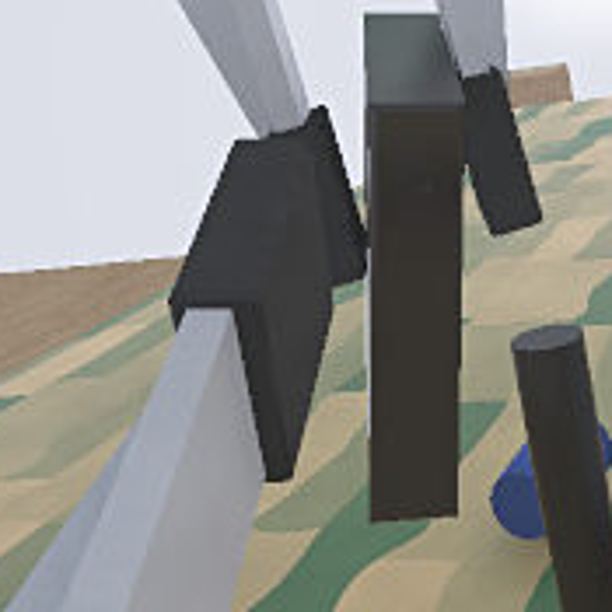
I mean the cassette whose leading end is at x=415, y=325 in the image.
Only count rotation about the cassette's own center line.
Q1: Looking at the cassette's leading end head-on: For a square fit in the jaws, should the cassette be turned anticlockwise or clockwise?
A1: anticlockwise
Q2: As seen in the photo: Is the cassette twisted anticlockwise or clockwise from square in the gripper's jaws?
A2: clockwise
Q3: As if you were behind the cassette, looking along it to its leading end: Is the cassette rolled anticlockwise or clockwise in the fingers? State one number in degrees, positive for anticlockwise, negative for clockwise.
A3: 16
